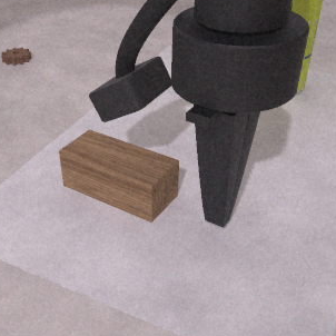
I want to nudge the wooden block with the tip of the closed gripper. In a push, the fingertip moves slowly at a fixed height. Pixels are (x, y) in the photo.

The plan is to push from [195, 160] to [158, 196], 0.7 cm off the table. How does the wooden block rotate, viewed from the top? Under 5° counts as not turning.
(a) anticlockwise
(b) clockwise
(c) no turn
b
